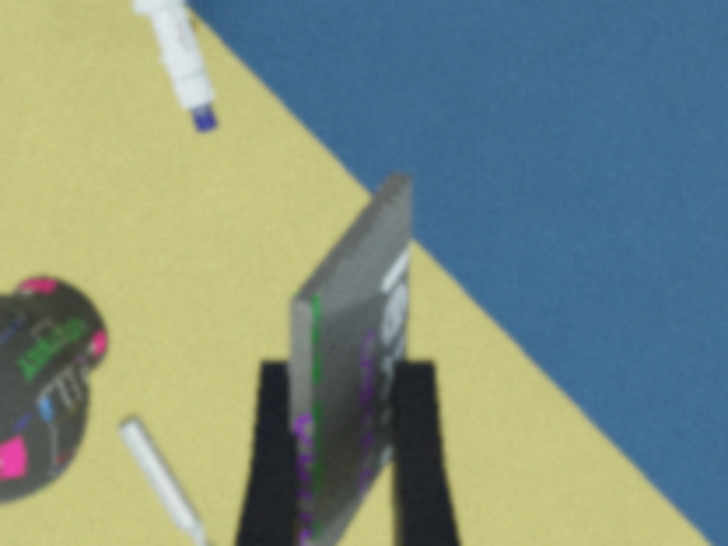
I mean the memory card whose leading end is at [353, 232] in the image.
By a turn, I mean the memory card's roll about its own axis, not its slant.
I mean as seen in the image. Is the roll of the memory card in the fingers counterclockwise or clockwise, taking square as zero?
Clockwise
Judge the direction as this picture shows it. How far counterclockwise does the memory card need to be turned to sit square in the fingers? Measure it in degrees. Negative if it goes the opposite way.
23
